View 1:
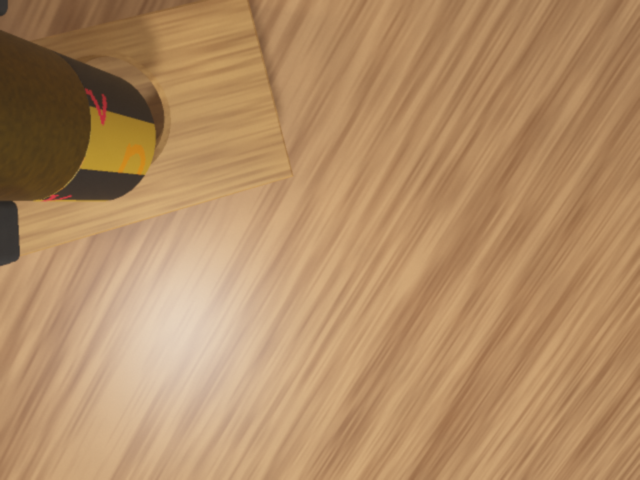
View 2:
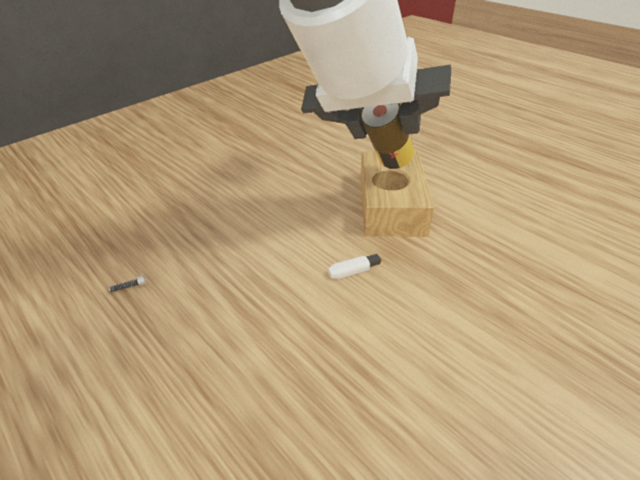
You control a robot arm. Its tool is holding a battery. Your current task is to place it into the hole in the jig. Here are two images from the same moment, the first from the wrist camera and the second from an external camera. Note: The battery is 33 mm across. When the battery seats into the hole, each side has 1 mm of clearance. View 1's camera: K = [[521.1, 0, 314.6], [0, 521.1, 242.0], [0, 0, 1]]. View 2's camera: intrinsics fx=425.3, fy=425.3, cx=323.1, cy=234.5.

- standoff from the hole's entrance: 27 mm
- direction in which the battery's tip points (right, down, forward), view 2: [0.36, 0.40, 0.84]
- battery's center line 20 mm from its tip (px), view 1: [42, 127]
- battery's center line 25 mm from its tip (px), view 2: [390, 137]
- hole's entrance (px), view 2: [390, 178]
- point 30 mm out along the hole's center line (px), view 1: [88, 127]
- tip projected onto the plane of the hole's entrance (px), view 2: [393, 178]

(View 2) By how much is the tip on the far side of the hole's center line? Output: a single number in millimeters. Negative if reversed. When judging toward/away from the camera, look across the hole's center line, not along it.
1

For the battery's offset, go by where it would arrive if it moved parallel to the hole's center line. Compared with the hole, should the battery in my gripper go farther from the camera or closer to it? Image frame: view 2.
It should go closer to the camera.
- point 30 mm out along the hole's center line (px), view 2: [393, 151]
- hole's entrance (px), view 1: [104, 116]
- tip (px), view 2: [396, 154]
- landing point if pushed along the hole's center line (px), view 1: [111, 126]

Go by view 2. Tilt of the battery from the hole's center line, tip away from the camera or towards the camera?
away

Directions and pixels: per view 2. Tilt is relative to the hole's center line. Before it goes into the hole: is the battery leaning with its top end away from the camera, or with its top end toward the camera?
toward
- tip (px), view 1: [99, 138]

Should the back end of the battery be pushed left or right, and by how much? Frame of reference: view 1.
Right, 26.4°

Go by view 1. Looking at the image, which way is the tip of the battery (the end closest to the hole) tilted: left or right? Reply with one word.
right
